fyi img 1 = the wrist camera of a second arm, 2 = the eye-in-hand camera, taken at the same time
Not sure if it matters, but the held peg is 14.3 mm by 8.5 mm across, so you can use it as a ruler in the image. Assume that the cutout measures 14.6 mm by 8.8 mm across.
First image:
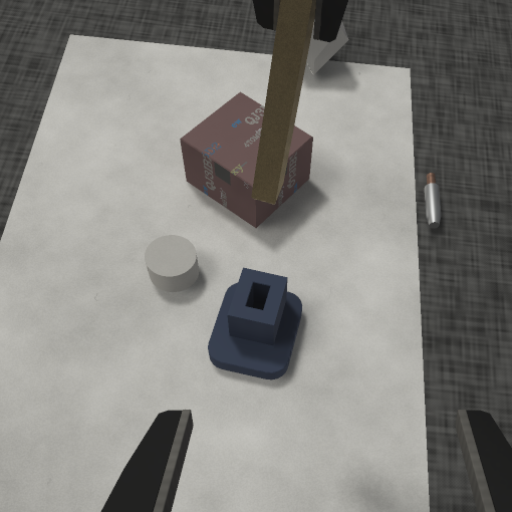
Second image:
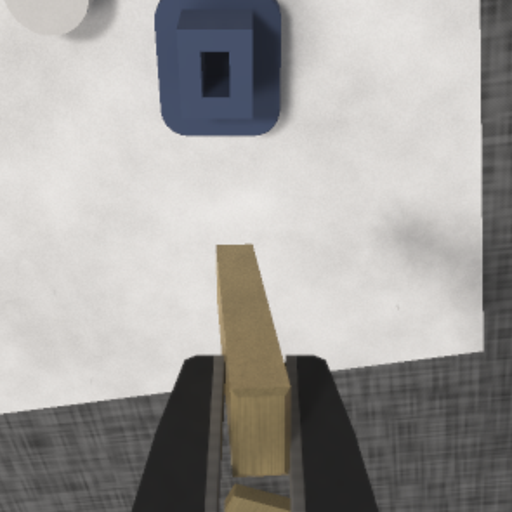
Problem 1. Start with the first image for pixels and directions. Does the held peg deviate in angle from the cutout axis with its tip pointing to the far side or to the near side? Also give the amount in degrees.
15° to the near side
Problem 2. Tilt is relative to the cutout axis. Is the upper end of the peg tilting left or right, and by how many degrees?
Right, 8 degrees
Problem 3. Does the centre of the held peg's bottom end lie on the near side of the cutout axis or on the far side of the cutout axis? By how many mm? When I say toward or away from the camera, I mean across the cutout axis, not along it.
15 mm to the near side
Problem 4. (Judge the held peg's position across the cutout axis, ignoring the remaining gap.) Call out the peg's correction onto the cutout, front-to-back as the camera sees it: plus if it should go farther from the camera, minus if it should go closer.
+15 mm
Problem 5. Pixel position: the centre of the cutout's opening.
[258, 295]
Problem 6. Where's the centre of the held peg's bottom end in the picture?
[267, 192]
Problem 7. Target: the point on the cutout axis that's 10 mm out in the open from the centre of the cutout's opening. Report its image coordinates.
[258, 284]
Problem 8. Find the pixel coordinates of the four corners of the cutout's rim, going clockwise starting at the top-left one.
[253, 282], [270, 285], [263, 309], [245, 305]
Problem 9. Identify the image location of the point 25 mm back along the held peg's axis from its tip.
[278, 126]
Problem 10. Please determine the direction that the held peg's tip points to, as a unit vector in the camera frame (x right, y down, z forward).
[-0.21, 0.66, 0.72]
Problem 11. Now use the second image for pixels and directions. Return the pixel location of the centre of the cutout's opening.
[215, 75]
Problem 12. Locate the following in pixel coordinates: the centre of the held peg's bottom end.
[234, 272]
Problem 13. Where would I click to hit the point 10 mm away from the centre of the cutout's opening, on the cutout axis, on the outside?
[214, 86]
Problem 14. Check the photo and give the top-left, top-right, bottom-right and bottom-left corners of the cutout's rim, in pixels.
[200, 52], [229, 52], [230, 97], [202, 97]
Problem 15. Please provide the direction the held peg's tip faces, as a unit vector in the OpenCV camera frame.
[-0.07, -0.33, 0.94]
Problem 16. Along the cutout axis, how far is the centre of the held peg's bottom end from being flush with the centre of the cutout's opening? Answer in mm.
92 mm
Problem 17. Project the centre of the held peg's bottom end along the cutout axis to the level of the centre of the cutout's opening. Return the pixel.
[240, 117]
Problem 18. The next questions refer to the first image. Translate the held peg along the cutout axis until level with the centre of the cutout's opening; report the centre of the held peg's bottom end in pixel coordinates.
[266, 322]
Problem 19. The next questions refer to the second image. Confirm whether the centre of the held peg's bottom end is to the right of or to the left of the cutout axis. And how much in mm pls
9 mm right
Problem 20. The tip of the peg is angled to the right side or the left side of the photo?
It is angled to the left side.
